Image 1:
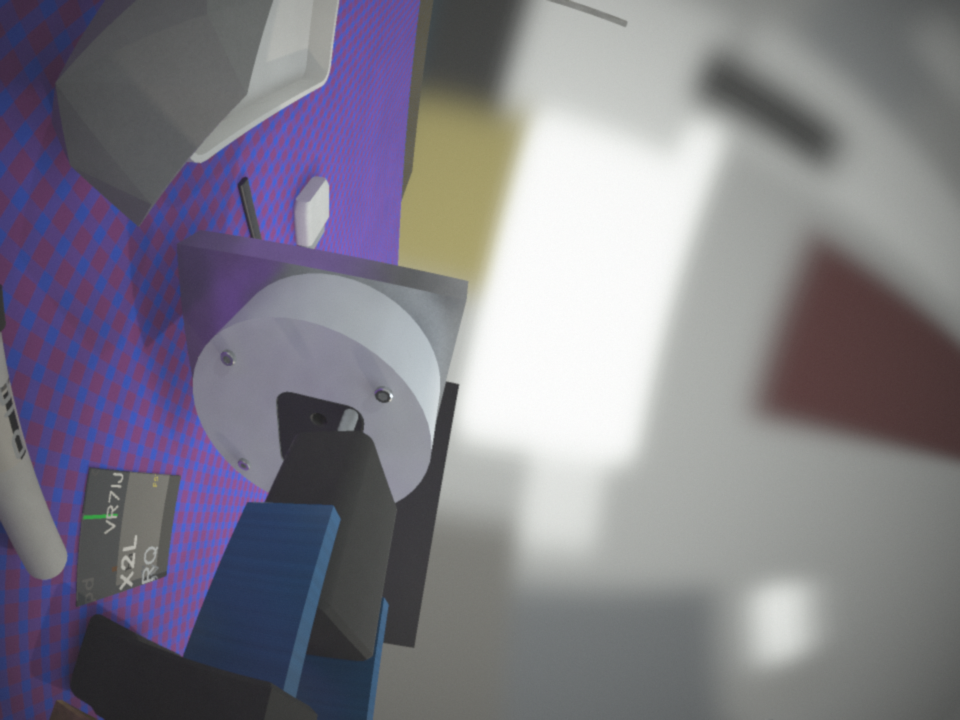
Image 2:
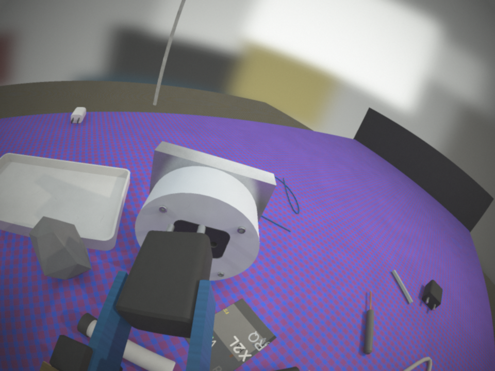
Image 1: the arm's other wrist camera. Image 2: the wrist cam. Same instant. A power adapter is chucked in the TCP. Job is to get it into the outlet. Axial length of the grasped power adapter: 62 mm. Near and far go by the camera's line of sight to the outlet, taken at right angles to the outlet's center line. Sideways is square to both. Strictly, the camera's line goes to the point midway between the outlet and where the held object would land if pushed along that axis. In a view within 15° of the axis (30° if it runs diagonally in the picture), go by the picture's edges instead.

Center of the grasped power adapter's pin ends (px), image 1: (359, 438)
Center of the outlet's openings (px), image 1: (318, 440)
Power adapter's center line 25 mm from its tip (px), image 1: (339, 501)
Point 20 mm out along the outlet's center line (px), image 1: (300, 486)
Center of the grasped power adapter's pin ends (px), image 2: (186, 226)
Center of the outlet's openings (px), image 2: (199, 241)
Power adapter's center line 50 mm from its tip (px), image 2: (164, 301)
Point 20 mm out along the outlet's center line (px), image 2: (194, 265)
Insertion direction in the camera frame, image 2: [-0.02, -0.53, 0.85]
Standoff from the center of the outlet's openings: 4.2 mm
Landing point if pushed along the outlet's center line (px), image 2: (187, 221)
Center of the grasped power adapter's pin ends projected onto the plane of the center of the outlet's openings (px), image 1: (362, 429)

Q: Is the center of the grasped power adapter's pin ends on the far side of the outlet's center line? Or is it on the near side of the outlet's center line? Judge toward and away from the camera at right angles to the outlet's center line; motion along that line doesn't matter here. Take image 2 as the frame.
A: Near side

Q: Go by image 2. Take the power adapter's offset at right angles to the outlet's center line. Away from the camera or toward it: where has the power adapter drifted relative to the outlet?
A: Toward it

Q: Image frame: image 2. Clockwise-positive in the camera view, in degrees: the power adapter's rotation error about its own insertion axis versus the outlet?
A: -19°

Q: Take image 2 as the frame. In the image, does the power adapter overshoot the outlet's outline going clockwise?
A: No.

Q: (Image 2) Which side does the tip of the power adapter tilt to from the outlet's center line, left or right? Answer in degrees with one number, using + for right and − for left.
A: 1

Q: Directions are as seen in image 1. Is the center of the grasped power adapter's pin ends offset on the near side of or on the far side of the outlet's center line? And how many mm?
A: Near side, 12.8 mm
